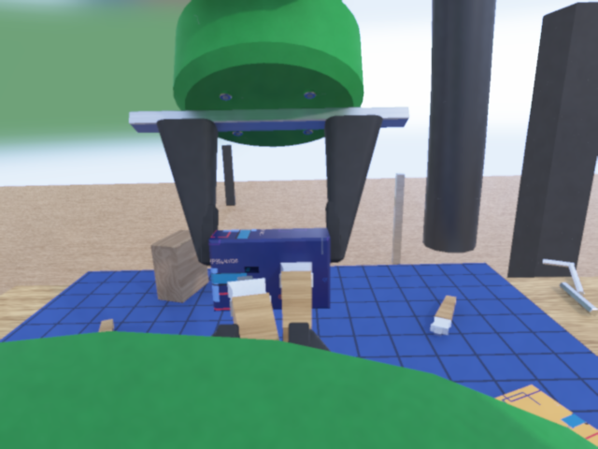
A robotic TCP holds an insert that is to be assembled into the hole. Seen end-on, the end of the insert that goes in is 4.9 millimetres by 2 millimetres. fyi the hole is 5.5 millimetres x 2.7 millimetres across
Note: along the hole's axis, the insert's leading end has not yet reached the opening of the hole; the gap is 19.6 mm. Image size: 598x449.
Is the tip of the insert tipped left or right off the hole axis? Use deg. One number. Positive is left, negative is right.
+12.6

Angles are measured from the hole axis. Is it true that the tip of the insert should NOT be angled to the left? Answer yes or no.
yes

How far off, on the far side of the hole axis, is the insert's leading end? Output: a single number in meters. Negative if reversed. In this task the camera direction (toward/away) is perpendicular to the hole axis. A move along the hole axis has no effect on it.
-0.0037

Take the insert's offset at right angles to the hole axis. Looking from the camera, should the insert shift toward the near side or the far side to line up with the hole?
Far side

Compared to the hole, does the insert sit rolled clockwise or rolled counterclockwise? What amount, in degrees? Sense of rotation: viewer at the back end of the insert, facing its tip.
0.0°

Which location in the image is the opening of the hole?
(251, 269)

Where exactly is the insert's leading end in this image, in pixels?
(244, 278)

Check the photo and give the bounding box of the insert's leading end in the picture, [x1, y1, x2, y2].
[238, 275, 251, 281]

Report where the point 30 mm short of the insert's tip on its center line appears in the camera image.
(255, 326)

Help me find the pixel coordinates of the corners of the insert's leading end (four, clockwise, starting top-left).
(238, 277), (251, 275), (251, 280), (238, 281)

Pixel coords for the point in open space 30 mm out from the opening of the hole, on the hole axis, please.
(241, 303)

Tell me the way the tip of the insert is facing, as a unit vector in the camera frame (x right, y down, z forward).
[-0.22, -0.29, 0.93]

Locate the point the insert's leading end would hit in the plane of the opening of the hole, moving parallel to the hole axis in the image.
(251, 259)

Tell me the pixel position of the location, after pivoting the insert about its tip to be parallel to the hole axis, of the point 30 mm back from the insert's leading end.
(231, 320)
